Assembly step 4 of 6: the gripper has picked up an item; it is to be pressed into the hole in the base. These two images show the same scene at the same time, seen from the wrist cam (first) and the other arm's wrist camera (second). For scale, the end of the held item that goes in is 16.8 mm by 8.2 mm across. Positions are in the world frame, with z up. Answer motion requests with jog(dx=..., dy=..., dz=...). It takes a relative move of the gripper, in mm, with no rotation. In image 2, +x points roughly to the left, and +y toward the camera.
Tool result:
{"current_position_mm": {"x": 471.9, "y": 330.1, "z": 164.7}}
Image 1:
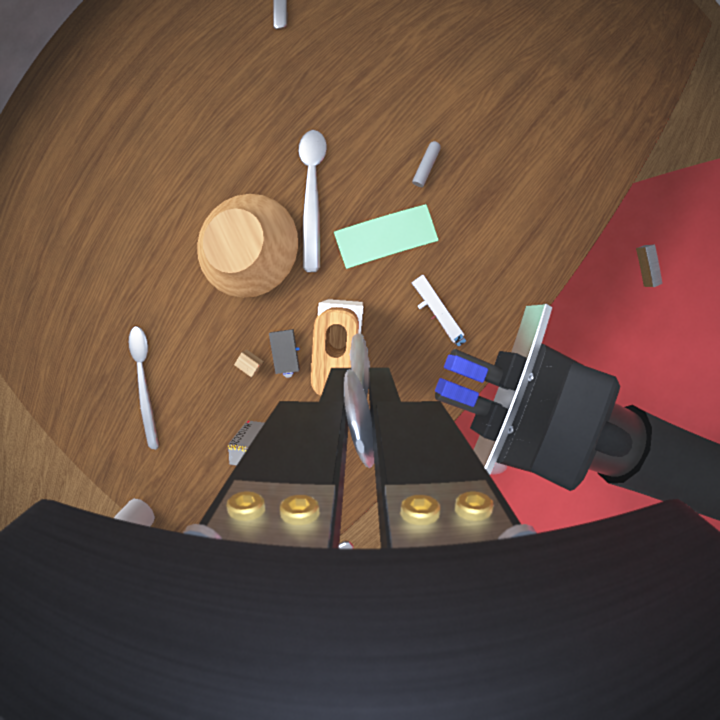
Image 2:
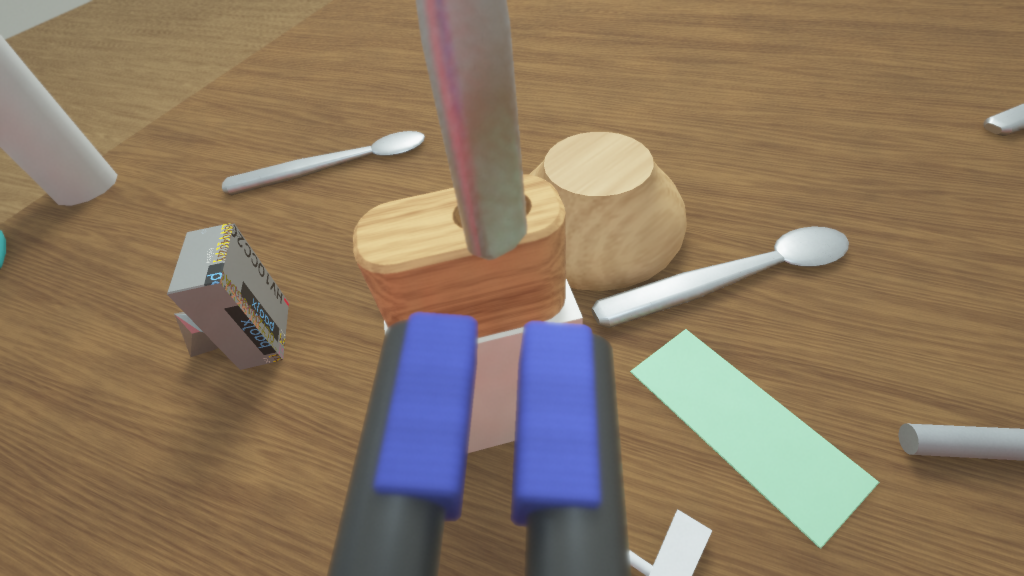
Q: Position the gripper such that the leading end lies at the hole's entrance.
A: jog(dx=0.1, dy=-16.0, dz=-0.1)
